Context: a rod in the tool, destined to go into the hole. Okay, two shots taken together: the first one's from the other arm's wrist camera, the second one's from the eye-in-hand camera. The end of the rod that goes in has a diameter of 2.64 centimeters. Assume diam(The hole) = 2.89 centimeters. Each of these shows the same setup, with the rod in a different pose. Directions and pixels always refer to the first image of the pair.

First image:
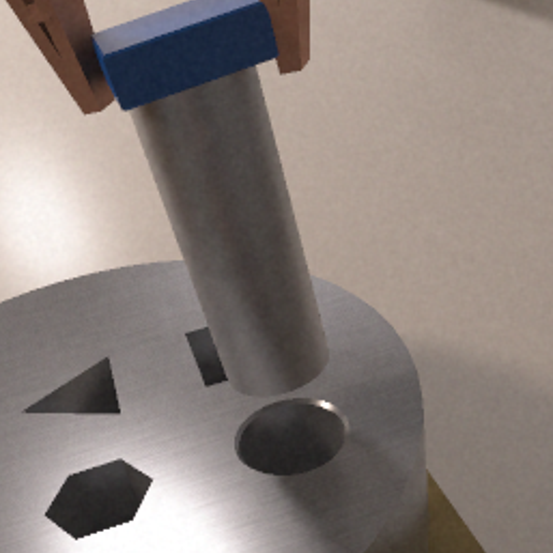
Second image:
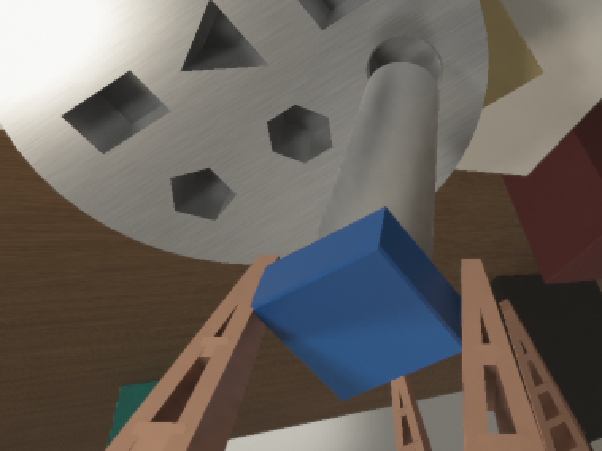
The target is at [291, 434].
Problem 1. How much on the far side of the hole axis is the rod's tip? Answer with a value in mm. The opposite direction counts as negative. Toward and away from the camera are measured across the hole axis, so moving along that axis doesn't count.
3
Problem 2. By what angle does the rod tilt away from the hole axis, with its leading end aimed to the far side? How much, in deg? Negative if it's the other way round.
-2
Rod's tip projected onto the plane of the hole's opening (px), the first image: [291, 428]

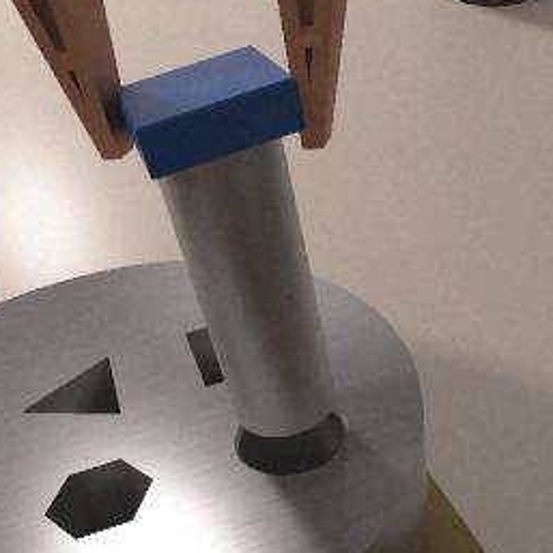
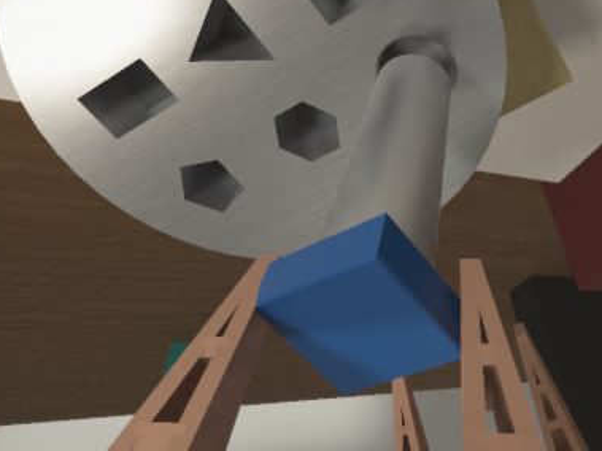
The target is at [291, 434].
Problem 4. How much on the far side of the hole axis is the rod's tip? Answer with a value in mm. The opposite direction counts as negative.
0
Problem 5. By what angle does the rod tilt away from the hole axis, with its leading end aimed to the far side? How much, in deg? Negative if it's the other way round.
1
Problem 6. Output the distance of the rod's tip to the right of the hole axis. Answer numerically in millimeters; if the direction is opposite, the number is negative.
0
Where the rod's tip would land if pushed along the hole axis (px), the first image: [292, 433]

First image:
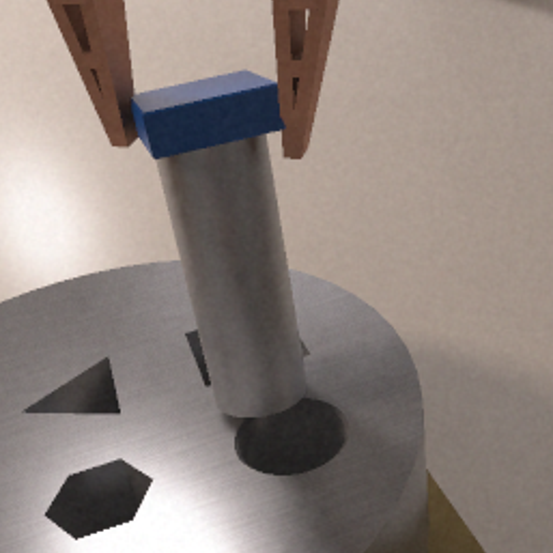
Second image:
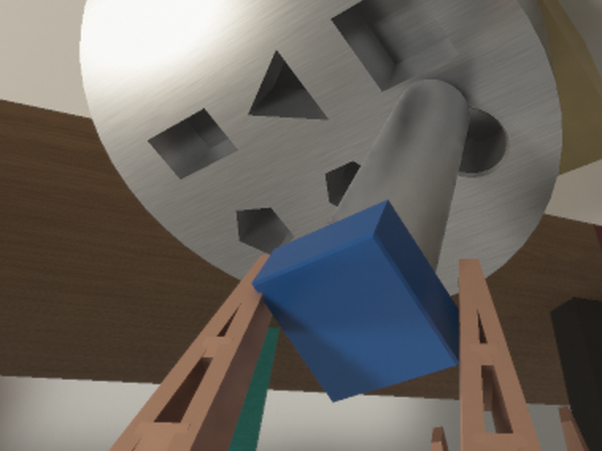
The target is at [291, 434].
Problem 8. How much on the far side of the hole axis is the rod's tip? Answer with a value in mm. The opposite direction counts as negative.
17
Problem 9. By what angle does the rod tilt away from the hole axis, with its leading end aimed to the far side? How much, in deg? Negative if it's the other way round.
-6
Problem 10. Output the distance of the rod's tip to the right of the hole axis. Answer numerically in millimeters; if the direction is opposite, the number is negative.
-6
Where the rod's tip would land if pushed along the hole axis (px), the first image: [263, 400]

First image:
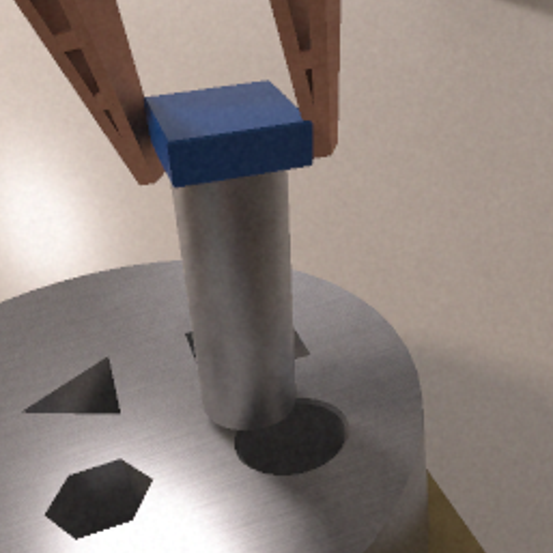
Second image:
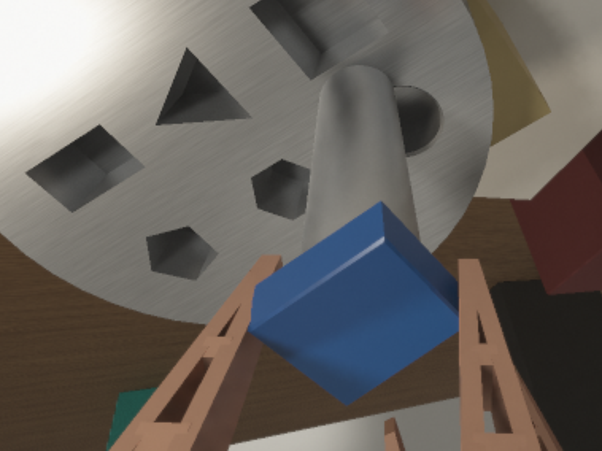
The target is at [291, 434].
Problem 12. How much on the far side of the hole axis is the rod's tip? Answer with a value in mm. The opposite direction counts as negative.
17
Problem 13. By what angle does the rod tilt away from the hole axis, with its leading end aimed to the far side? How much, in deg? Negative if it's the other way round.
2
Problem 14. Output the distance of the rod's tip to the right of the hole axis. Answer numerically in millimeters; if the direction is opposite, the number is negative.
-9
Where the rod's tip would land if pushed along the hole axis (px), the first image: [250, 404]

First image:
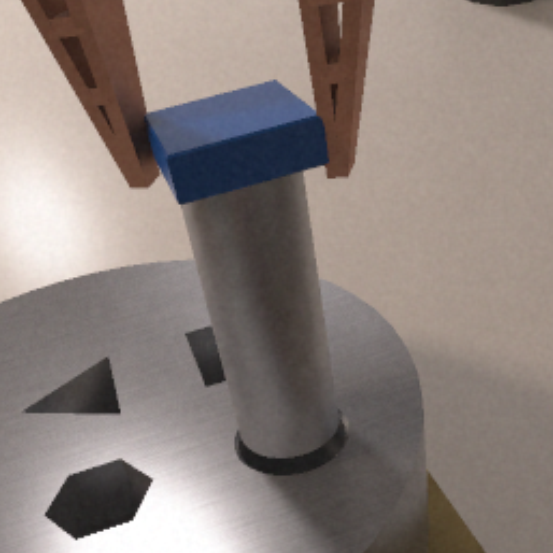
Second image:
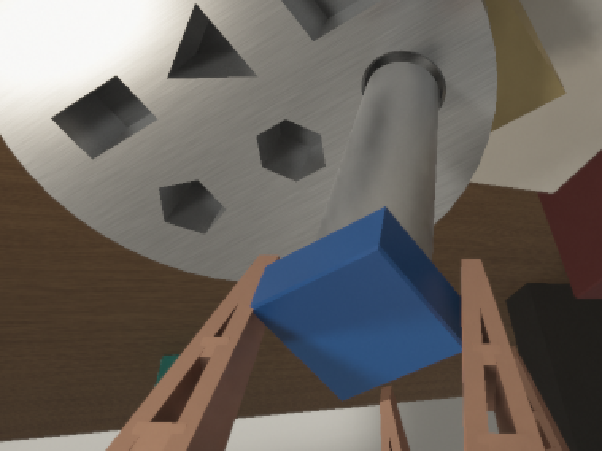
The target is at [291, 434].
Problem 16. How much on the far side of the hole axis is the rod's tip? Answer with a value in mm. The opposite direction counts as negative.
0
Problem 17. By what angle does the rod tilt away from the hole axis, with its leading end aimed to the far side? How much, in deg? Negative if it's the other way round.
0
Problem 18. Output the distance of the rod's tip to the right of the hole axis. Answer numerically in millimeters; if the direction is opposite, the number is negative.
0
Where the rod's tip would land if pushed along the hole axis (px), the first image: [291, 434]

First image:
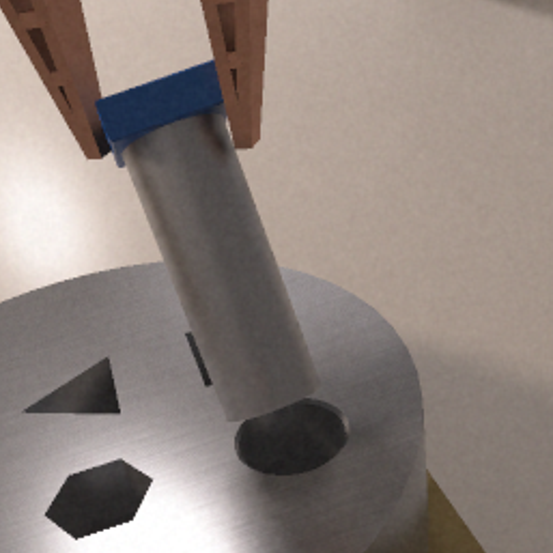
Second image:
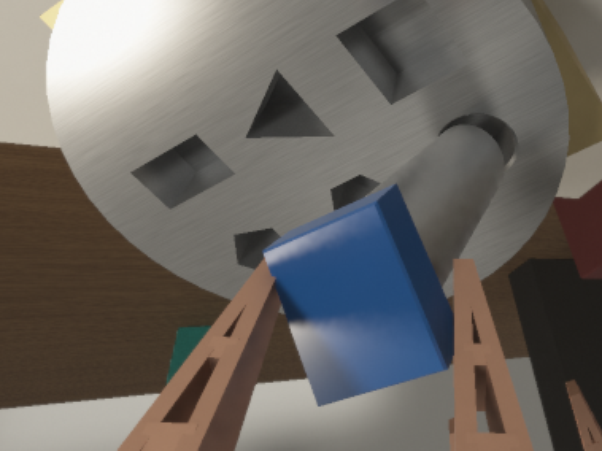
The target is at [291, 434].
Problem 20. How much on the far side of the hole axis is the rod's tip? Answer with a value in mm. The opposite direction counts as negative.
3
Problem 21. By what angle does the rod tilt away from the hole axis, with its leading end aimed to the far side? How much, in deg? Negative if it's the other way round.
-28
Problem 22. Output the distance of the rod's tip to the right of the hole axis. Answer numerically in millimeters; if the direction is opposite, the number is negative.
-3
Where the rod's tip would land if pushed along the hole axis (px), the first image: [279, 429]
